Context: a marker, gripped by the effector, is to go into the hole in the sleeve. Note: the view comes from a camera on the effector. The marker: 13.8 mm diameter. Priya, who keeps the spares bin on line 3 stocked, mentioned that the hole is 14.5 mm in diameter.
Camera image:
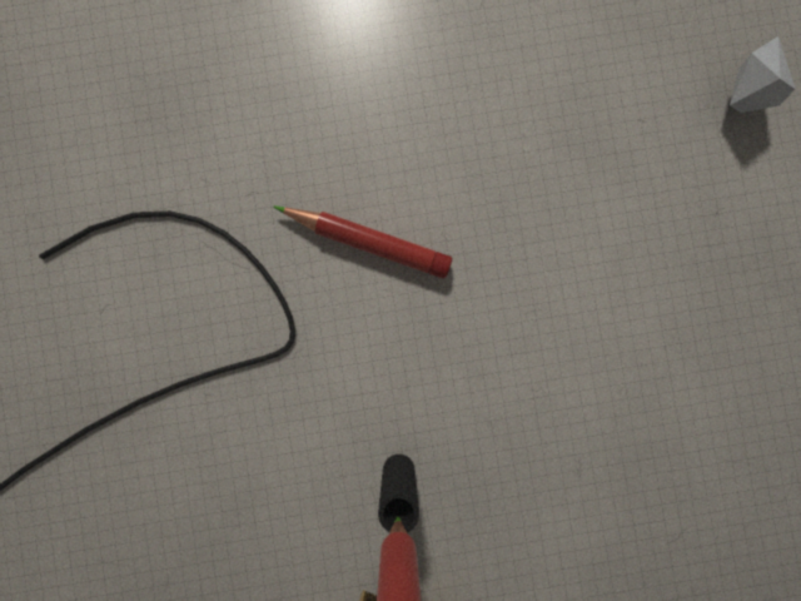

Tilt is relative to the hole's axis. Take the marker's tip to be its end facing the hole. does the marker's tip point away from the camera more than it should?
yes
